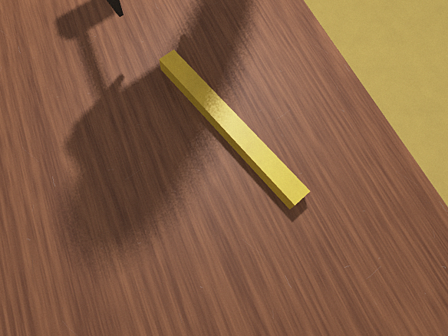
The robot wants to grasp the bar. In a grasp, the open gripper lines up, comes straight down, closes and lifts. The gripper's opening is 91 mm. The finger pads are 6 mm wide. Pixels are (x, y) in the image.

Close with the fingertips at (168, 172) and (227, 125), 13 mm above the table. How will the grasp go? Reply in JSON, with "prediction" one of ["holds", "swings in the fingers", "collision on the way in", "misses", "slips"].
{"prediction": "collision on the way in"}
